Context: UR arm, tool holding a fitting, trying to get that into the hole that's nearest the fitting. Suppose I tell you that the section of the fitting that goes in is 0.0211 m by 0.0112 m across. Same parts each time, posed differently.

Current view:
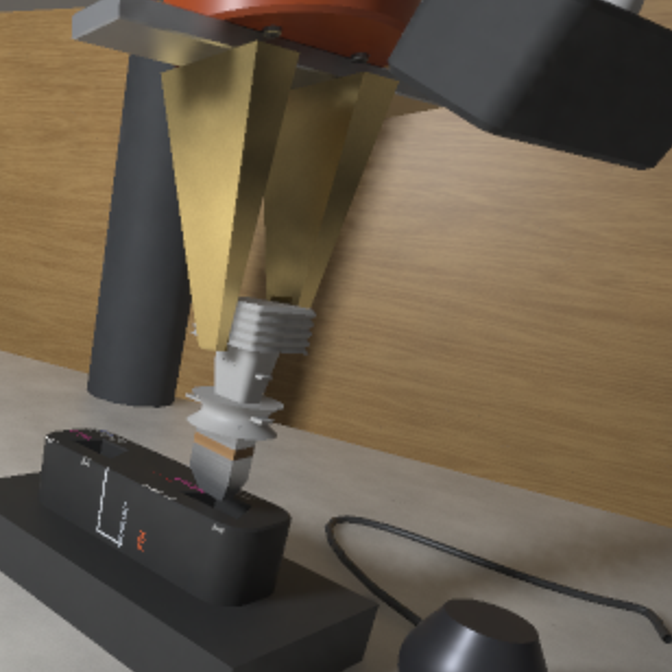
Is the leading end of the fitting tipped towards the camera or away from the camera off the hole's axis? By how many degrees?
Towards, 2°

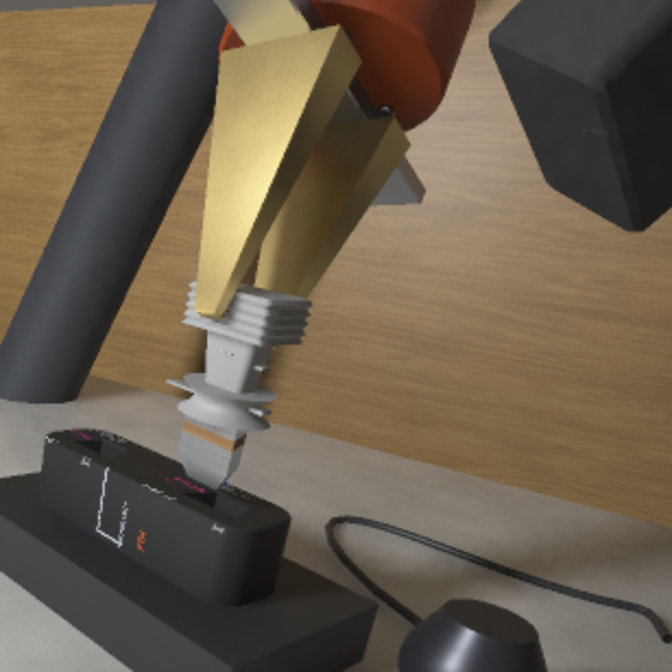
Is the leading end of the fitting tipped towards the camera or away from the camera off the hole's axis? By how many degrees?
Away, 2°

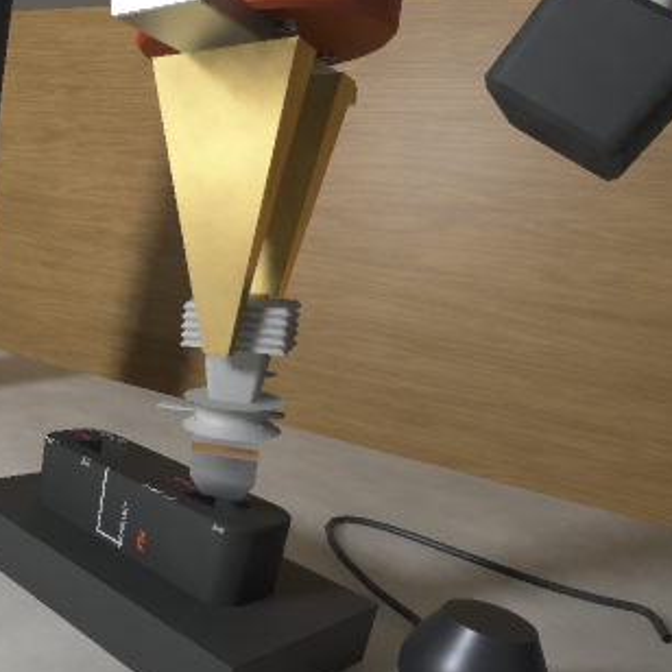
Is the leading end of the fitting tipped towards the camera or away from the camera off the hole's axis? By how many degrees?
Away, 3°

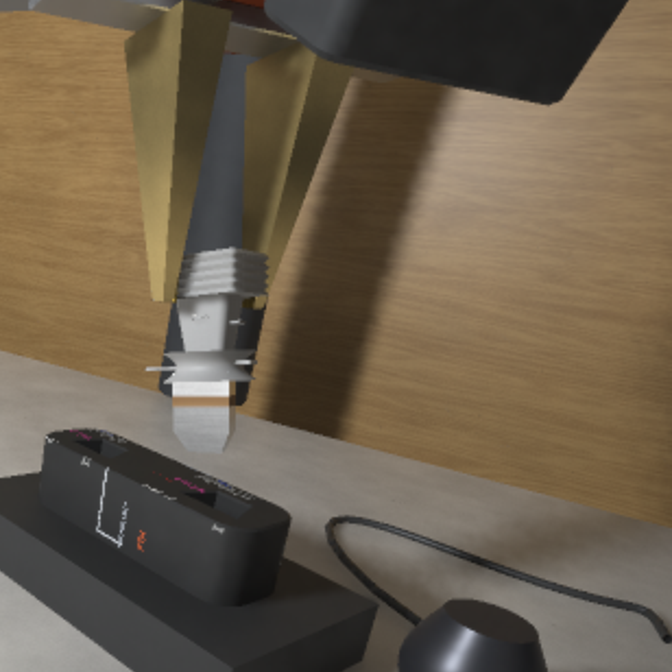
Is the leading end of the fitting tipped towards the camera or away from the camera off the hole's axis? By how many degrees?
Towards, 10°

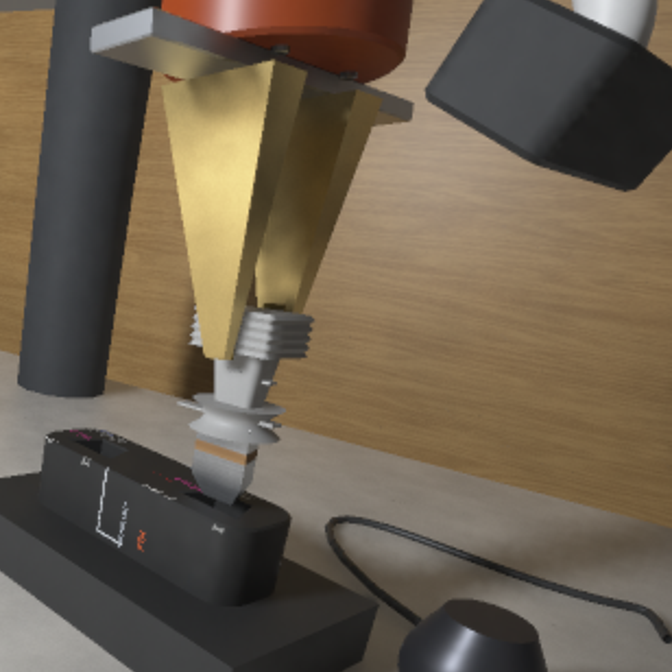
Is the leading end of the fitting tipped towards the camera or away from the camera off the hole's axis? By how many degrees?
Towards, 2°

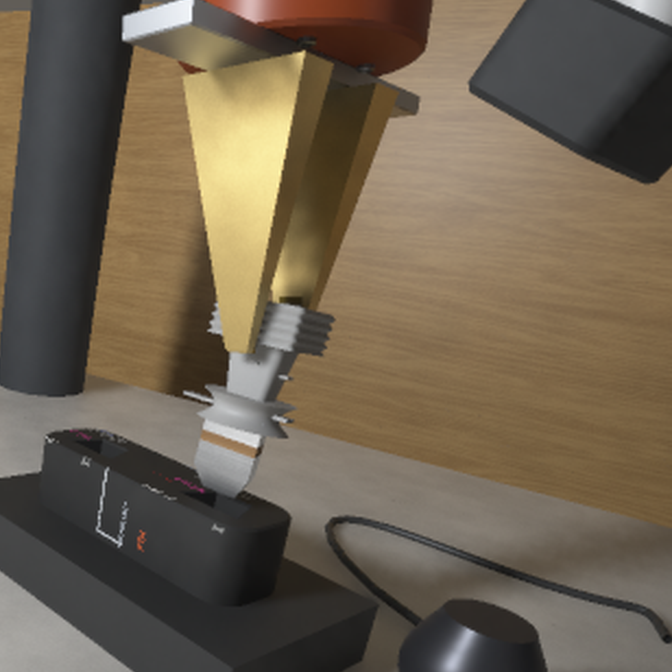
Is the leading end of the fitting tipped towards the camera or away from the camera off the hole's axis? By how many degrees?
Towards, 6°

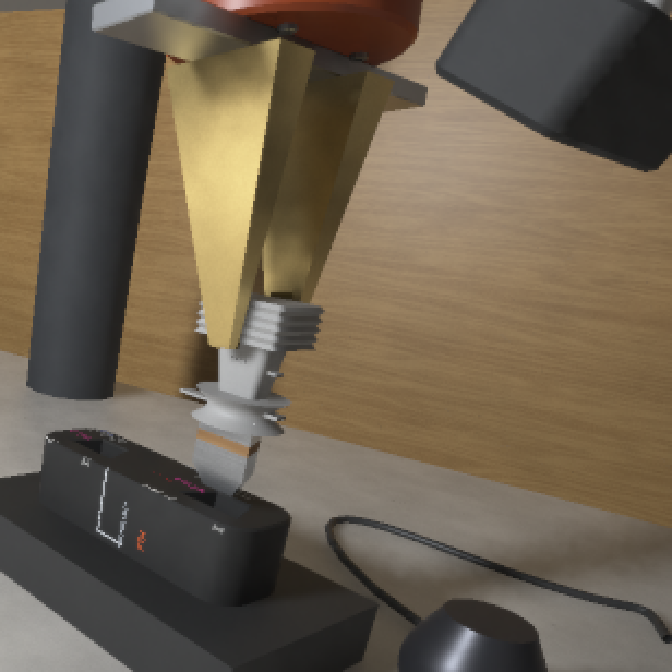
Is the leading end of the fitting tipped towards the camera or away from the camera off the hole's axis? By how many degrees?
0°
